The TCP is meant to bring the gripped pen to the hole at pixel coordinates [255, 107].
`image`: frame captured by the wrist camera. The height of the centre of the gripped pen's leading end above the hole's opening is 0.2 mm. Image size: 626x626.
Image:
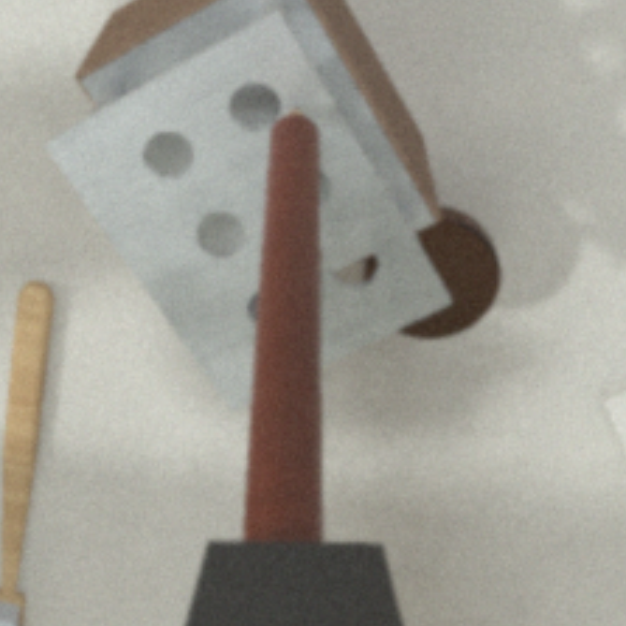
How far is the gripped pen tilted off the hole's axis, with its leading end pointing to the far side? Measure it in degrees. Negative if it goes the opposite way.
-5
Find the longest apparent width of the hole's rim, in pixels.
52 px
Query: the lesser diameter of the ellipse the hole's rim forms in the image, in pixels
49 px
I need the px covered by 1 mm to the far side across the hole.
5.2
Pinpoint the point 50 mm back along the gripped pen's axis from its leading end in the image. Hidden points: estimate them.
[291, 247]
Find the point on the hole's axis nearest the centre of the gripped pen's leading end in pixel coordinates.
[254, 107]
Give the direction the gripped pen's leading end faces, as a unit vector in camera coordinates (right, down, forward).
[-0.04, -0.54, 0.84]
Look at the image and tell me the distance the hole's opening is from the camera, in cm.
22.5 cm
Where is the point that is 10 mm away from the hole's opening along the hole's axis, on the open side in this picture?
[252, 126]
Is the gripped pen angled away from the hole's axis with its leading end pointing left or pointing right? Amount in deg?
0°
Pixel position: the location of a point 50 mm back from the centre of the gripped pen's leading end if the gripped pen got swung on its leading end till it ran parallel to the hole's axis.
[291, 223]
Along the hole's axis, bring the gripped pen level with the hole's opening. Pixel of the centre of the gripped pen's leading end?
[296, 108]
